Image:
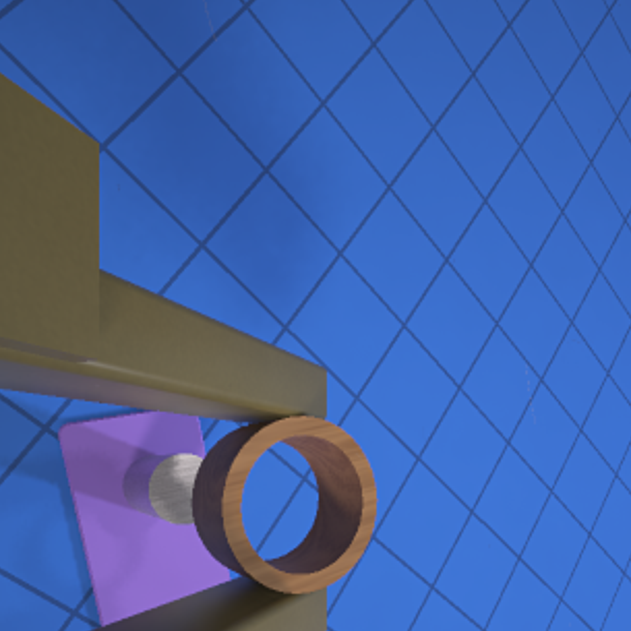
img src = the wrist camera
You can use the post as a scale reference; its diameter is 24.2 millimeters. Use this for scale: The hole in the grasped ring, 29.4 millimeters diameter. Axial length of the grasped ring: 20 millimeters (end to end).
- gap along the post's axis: 6.09 cm

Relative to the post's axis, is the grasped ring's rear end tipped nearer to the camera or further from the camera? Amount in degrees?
0°
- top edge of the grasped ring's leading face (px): [276, 424]
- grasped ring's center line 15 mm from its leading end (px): [295, 503]
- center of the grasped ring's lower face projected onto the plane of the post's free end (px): [190, 489]
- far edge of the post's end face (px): [218, 493]
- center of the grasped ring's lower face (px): [266, 499]
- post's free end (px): [184, 489]
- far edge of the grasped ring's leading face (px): [330, 508]
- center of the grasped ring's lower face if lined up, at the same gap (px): [259, 499]
